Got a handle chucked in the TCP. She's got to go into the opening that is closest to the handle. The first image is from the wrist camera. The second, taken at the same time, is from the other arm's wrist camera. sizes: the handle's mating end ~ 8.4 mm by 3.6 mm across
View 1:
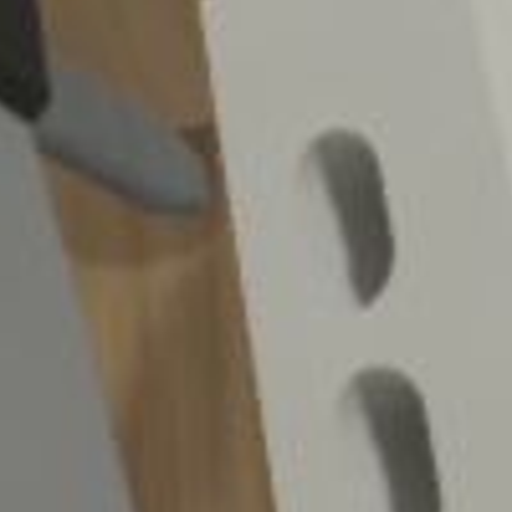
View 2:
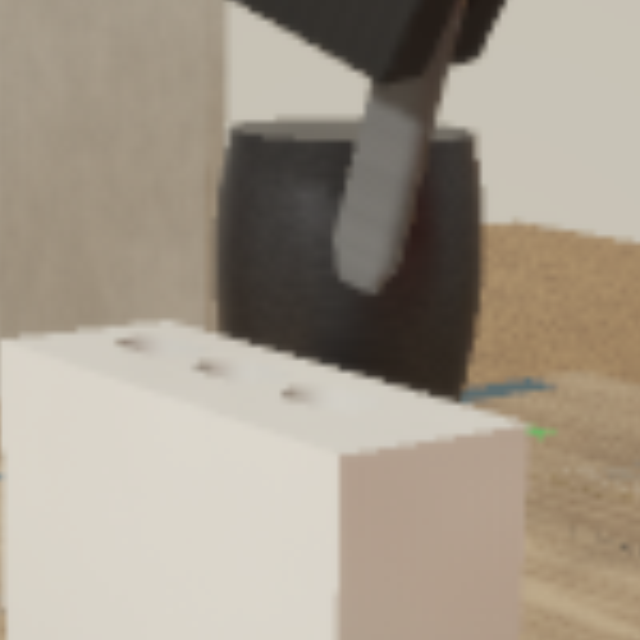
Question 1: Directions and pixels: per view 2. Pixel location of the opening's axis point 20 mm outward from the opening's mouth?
[336, 215]
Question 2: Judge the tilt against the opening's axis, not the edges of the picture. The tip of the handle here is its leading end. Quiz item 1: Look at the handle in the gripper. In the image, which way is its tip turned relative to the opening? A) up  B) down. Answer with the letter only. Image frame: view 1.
B
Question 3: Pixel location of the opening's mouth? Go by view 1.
[341, 219]
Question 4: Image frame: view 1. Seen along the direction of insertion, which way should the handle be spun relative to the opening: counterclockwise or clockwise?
It should be spun clockwise.
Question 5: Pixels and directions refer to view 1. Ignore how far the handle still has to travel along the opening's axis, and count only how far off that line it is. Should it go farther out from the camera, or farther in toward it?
Farther in toward the camera, 2.7 mm.
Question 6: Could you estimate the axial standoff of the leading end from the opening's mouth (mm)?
12.4
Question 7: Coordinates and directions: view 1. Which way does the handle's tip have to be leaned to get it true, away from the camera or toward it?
Away
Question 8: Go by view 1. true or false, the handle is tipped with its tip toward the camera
true
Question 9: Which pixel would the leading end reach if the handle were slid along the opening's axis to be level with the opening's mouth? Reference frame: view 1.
[312, 219]
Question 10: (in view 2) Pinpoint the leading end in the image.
[358, 284]
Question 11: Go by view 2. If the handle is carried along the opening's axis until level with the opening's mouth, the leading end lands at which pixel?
[355, 397]
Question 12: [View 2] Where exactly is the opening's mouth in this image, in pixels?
[331, 398]
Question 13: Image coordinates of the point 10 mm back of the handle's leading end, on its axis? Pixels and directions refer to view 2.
[379, 197]
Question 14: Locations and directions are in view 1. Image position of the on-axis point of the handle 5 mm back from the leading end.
[140, 155]
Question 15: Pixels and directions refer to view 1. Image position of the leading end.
[194, 185]
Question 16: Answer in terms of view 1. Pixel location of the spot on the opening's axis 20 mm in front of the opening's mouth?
[147, 163]
